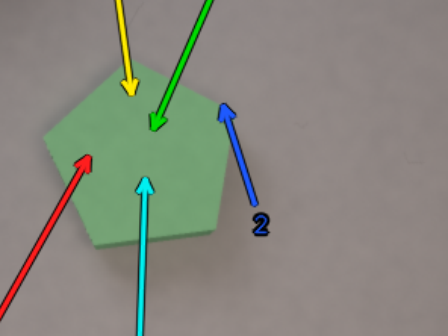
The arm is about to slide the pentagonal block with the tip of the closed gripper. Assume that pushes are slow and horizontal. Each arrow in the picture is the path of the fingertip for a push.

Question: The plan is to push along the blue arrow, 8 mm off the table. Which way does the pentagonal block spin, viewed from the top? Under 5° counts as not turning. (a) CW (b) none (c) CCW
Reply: c
